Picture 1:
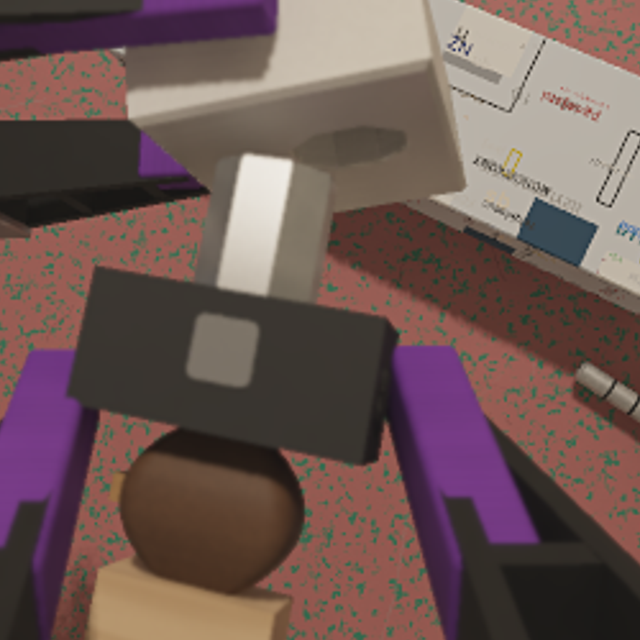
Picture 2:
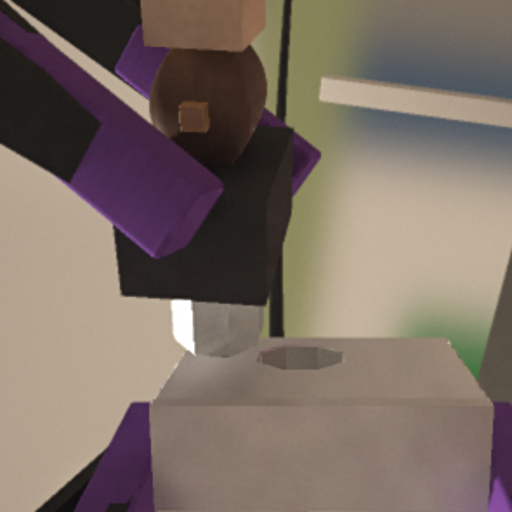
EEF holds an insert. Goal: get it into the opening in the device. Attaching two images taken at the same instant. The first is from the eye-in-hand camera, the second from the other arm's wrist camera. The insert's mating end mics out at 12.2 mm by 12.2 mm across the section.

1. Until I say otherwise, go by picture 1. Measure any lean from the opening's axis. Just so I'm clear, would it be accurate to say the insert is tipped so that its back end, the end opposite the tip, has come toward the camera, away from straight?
No

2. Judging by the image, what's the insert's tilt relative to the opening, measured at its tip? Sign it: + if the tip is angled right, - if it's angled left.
17°

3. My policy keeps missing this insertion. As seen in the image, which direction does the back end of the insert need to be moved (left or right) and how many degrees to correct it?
Right, 17 degrees

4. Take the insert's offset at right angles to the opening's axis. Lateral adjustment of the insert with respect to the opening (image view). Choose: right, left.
Right

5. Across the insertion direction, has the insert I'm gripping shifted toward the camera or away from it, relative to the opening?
It has shifted toward the camera.
